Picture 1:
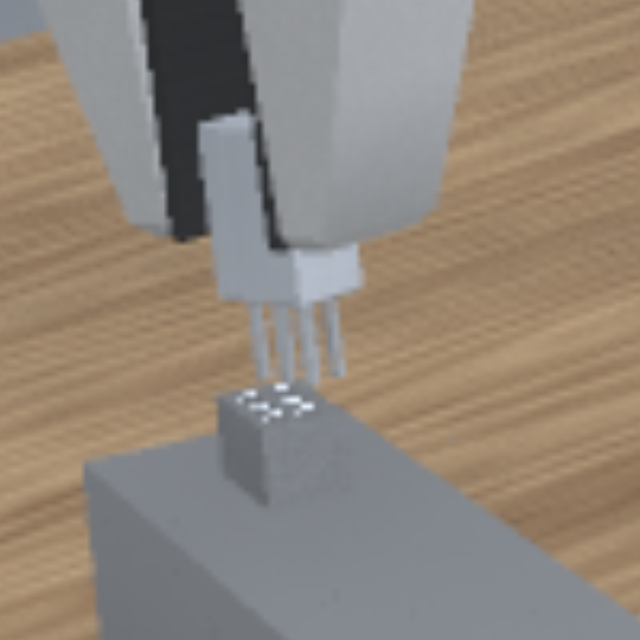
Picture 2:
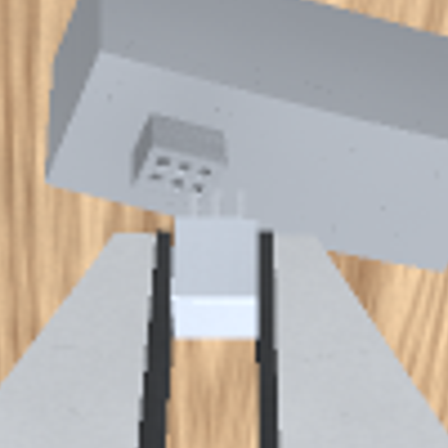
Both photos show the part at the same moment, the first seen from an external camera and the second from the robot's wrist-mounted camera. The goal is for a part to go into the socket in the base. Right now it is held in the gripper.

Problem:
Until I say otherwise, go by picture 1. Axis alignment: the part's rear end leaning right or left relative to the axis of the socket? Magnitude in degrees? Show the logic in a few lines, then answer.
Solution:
Tip at (300, 377)
10 mm back along its center line: (283, 241)
If it were straight, that would be at (289, 243)
The difference has a component of 5.2 px left
At about 14.08 px/mm, that's 5.2 / 14.08 = 0.4 mm
Its rear end leans asin(0.4 / 10) = 2° that way, so its tip points right
Final answer: left, 2°
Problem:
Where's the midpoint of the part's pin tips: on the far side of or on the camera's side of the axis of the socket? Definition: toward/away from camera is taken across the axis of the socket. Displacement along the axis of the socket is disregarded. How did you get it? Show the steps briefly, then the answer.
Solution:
Picture 1: tip at (300, 377), socket at (279, 403)
Picture 2: tip at (217, 201), socket at (180, 176)
Let g be the gap along the axis, d the offset away from picture 1's camera, and s the offset to the right in picture 1
s ≈ 1.7 mm
In picture 1 it looks 1.7 mm out along the axis: 0.94 g + 0.33 d = 1.7
In picture 2 it looks 3.2 mm out along the axis: 0.66 g - 0.52 d - 0.54 s = 3.2
Solving: g = 3.2 mm, d = -3.9 mm
Final answer: camera's side
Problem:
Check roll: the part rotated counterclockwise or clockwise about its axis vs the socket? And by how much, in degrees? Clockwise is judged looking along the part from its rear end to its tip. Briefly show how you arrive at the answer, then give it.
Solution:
Across its tip, its midline runs from (284, 383) to (317, 371)
Matched to the socket, that would run from (279, 381) to (322, 372)
So it's rolled about 21° counterclockwise
Final answer: counterclockwise, 21°
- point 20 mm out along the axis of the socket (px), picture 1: (256, 139)
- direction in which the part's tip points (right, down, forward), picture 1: [0.13, 0.98, 0.15]
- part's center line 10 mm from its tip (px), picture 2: (215, 261)
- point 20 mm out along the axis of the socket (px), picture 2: (190, 301)
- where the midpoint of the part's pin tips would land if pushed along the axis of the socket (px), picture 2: (215, 183)
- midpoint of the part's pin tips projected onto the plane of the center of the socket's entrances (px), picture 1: (304, 419)
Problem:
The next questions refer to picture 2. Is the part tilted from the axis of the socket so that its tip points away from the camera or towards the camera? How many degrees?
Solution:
away, 2°
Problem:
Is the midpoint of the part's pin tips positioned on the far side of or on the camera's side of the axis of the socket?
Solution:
far side
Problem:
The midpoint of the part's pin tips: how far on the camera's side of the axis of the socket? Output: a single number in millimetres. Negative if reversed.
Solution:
-1.5
